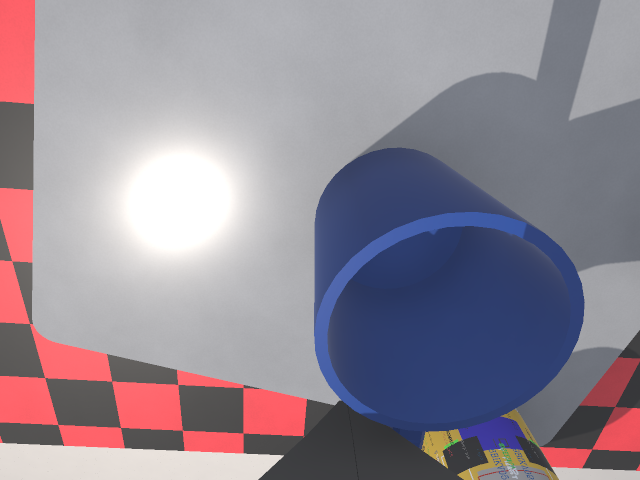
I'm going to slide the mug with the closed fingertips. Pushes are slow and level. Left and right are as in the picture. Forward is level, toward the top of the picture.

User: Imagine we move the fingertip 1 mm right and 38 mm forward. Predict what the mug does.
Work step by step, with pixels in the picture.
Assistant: The push goes from (346, 405) to (351, 327).
In the picture, it goes mostly up.
The center of mass is at (405, 273). Projected to the push's height, it's at (417, 298).
The push's line passes left of the center of mass.
Pushing up, left of the center of mass, turns it clockwise.
Answer: It slides, and turns clockwise by about 5° (seen from above).

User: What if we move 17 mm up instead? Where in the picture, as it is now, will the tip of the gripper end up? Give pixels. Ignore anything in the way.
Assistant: (350, 443)

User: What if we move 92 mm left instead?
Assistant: (114, 407)

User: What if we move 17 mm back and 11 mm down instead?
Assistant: (343, 413)

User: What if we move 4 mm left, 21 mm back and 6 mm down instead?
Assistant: (334, 430)
